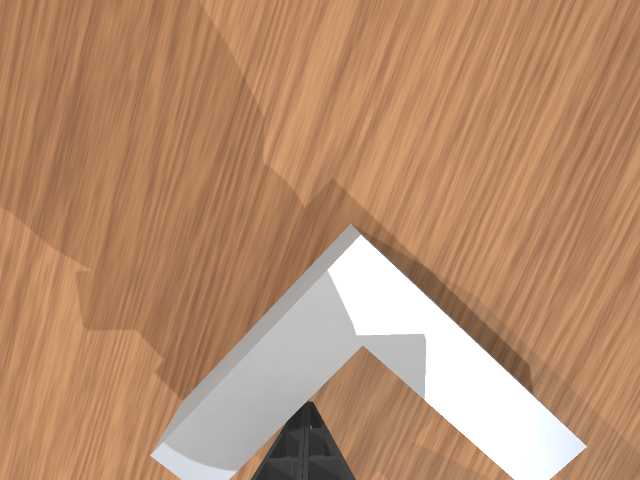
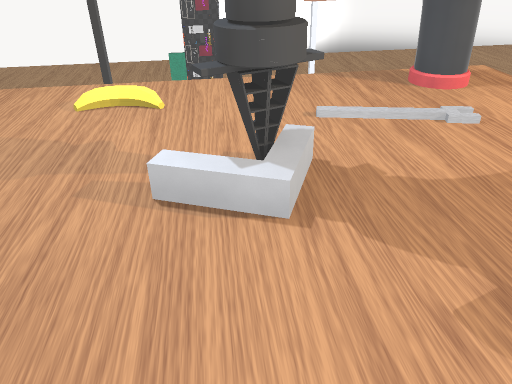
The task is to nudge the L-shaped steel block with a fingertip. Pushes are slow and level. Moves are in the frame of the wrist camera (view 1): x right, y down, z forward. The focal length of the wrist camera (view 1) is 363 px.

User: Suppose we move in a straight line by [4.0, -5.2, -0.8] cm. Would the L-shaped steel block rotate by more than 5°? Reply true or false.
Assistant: false
